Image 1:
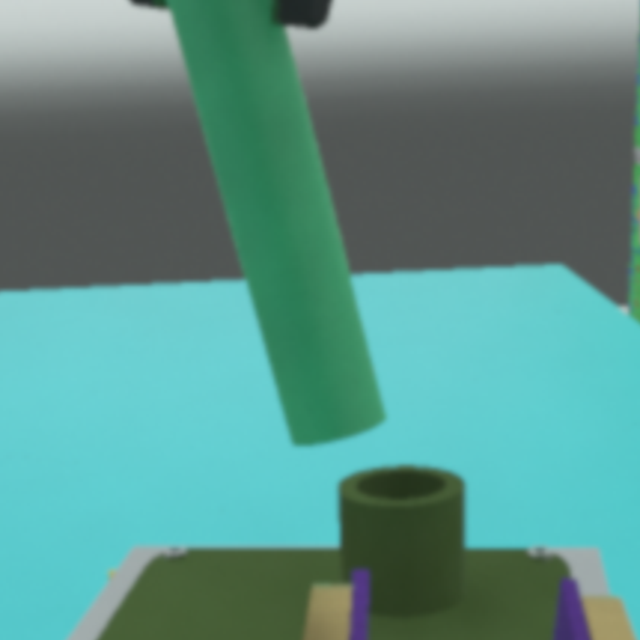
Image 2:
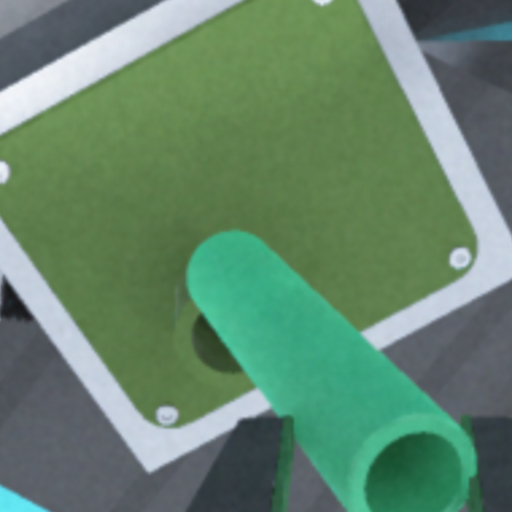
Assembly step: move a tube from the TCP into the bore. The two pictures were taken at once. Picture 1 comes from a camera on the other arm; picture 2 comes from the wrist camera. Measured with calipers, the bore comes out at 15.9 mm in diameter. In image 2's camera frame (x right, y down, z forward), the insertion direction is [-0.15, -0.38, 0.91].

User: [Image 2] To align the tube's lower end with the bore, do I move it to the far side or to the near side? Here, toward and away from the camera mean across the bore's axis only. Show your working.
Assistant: Image 2: leading end at (231, 274), bore at (233, 336)
Image 1: leading end at (338, 429), bore at (400, 484)
Let g be the gap along the axis, d the offset away from image 2's camera, and s the offset to the right in image 2
s ≈ 0.8 mm
In image 2 it looks -10.7 mm out along the axis: 0.41 g + 0.91 d = -10.7
In image 1 it looks 8.9 mm out along the axis: 0.95 g + 0.28 d + 0.15 s = 8.9
Solving: g = 14.7 mm, d = -18.4 mm
Final answer: far side
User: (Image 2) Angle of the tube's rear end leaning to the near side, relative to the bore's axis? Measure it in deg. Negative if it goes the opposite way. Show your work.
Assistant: Leading end at (231, 274)
50 mm back along its center line: (324, 379)
If it were straight, that would be at (245, 411)
The difference has a component of 18.2 px to the near side
At about 6.64 px/mm, that's 18.2 / 6.64 = 2.7 mm
Its rear end leans asin(2.7 / 50) = 3° that way, so its leading end points to the far side
Final answer: 3
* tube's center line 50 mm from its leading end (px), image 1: (252, 109)
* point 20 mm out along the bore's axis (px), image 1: (398, 372)
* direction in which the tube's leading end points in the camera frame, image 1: [0.26, 0.93, 0.27]
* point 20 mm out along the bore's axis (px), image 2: (237, 383)
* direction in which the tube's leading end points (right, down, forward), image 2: [-0.36, -0.30, 0.88]
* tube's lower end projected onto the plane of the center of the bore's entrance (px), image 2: (228, 245)
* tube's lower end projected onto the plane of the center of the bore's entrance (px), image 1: (342, 517)
